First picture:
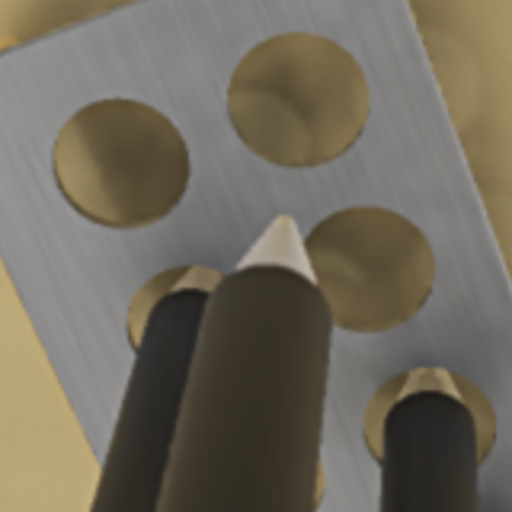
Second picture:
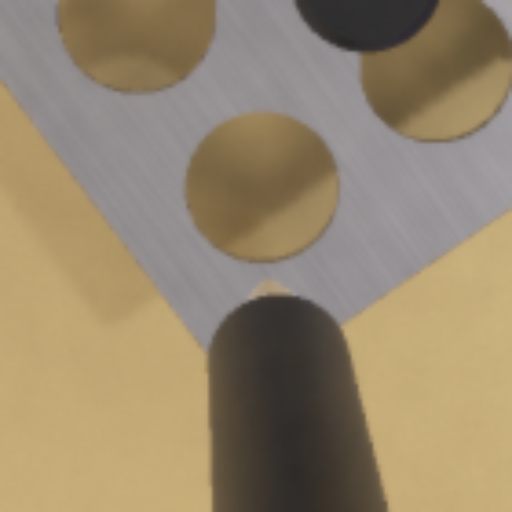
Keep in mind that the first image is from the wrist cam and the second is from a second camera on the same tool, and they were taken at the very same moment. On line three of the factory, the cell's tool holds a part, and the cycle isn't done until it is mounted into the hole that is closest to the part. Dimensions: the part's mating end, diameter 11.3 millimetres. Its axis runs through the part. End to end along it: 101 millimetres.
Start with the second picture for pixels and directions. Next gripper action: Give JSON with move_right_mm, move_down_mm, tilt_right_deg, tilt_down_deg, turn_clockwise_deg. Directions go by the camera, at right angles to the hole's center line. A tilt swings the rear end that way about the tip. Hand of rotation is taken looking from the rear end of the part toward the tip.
{"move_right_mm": 0.8, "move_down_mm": -0.6, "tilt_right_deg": 0, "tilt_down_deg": 0, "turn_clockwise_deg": 0}
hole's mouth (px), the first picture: [298, 101]
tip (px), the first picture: [284, 225]
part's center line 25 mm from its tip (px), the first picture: [267, 322]
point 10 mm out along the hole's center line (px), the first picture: [293, 127]
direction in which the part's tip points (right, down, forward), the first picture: [0.10, -0.44, 0.89]
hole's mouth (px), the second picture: [262, 188]
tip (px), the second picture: [268, 290]
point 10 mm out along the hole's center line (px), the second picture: [265, 207]
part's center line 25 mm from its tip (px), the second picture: [278, 362]
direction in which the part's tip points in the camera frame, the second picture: [-0.06, -0.26, 0.96]
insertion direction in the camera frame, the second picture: [-0.06, -0.27, 0.96]
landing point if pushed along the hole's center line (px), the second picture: [255, 193]
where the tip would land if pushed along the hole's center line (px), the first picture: [305, 98]
